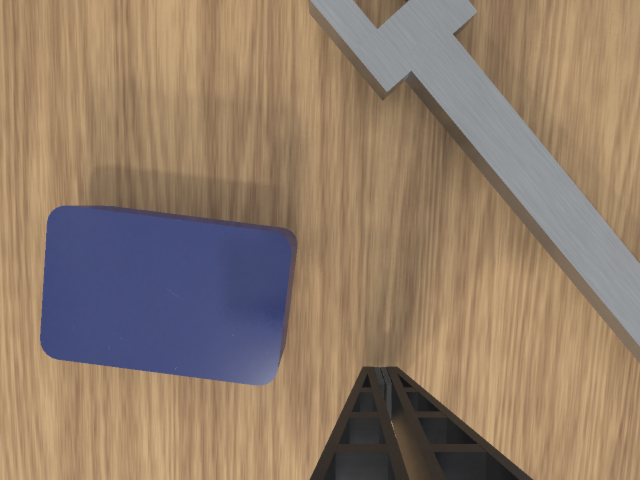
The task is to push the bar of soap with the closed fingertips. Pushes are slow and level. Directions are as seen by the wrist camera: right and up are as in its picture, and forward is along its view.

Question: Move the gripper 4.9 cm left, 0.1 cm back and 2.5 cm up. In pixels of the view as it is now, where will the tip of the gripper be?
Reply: (261, 323)

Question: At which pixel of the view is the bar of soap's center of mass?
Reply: (177, 289)

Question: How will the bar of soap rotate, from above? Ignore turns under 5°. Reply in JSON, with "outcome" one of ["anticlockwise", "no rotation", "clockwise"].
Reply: {"outcome": "no rotation"}

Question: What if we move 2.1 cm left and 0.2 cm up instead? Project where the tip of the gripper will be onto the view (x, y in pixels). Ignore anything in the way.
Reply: (329, 378)
